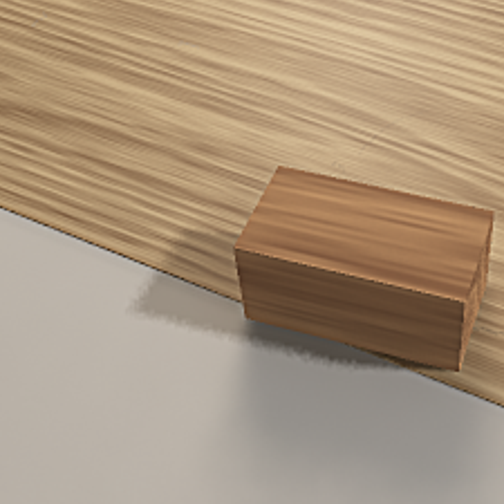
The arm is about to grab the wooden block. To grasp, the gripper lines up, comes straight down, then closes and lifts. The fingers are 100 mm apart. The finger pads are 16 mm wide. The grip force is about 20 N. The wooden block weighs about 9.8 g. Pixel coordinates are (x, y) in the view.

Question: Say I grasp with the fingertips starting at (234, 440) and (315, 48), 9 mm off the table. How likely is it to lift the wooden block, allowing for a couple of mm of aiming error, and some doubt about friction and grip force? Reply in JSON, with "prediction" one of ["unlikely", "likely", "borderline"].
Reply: {"prediction": "borderline"}
